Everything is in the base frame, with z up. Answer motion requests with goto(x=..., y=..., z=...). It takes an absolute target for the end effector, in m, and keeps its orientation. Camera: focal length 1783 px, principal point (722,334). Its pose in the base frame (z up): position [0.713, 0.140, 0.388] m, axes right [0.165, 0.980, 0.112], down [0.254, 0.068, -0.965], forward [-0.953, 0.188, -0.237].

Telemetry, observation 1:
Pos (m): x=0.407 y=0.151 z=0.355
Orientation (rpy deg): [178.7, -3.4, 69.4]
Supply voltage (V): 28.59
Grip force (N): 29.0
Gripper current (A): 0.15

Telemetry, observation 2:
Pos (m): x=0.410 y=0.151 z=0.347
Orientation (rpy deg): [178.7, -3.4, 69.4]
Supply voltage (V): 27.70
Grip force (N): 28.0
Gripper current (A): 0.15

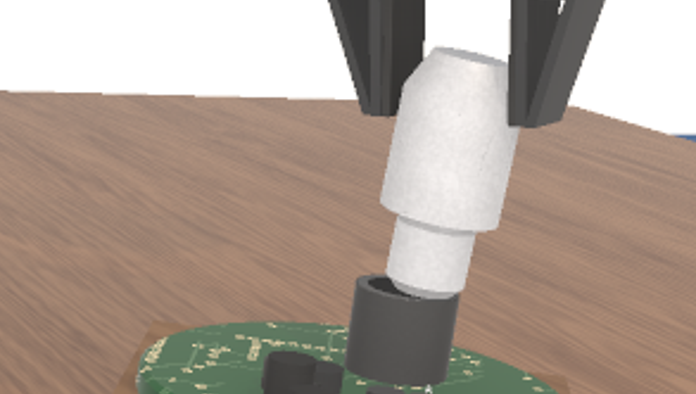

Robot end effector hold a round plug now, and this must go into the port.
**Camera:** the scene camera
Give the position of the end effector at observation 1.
x=0.407 y=0.151 z=0.355
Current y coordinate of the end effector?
0.151 m
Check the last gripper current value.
0.15 A
